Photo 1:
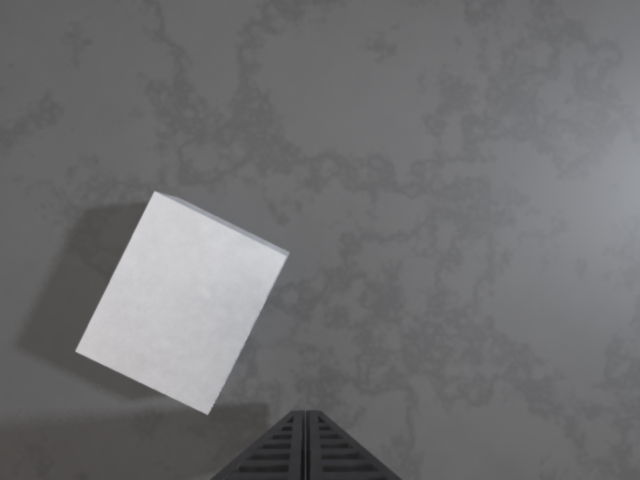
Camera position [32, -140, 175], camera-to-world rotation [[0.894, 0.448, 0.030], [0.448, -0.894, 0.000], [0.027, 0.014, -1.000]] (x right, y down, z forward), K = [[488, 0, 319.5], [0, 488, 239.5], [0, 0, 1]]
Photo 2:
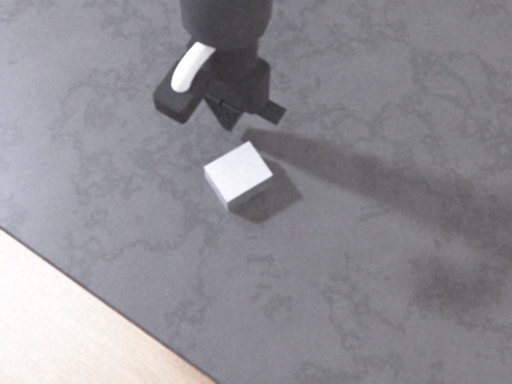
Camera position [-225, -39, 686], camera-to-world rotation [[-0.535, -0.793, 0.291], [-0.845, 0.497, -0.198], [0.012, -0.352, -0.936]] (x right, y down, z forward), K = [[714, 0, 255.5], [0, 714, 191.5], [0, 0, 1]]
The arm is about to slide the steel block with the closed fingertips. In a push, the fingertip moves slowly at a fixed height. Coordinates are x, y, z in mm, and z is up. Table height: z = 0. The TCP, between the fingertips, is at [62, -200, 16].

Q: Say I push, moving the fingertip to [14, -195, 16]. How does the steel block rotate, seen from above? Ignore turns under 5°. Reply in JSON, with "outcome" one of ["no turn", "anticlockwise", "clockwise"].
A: {"outcome": "clockwise"}

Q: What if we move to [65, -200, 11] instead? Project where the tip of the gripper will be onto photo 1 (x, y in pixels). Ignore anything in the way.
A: [315, 435]

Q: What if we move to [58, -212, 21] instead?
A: [276, 474]

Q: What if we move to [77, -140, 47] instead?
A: [459, 310]
